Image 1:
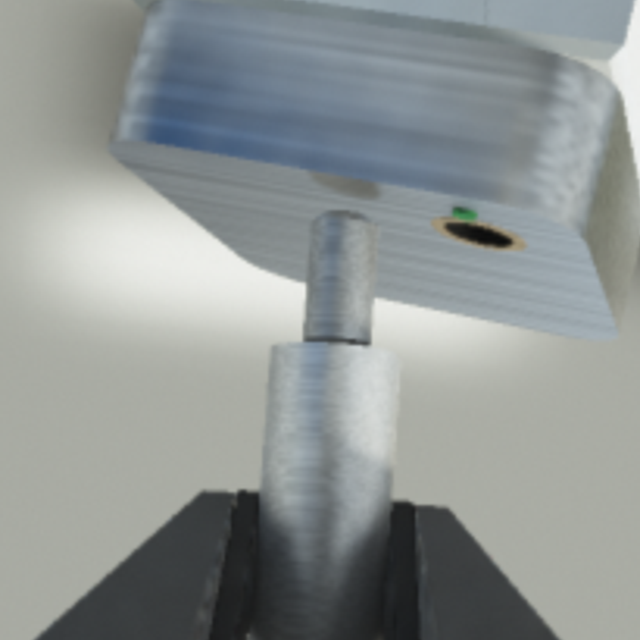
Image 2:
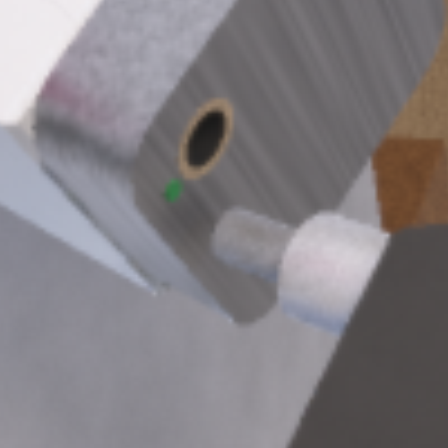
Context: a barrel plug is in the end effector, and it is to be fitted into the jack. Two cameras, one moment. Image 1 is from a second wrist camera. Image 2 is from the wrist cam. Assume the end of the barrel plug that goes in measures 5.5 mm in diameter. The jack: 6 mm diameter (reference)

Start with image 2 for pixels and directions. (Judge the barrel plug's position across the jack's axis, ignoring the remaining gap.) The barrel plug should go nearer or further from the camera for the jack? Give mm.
Nearer, 8.4 mm.
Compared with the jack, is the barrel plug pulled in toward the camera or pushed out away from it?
Pushed out
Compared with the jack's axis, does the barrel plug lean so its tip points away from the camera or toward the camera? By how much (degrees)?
away, 8.9°
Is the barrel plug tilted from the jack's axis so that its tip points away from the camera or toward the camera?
away
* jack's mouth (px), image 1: x=478, y=234
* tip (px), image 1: x=345, y=216
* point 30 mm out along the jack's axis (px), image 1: x=388, y=593
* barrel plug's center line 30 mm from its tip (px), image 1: x=319, y=593
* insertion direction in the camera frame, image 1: [0.25, -0.96, 0.09]
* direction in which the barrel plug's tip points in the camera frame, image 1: [0.07, -0.99, 0.08]
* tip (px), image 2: x=224, y=232
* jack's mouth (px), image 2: x=205, y=138
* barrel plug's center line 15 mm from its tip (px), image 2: x=347, y=279
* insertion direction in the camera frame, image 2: [-0.86, -0.40, 0.31]
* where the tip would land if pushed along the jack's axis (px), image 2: x=210, y=224
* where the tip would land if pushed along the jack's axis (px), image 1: x=351, y=194
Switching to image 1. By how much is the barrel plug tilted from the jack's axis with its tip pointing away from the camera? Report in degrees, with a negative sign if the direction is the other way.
-0.3
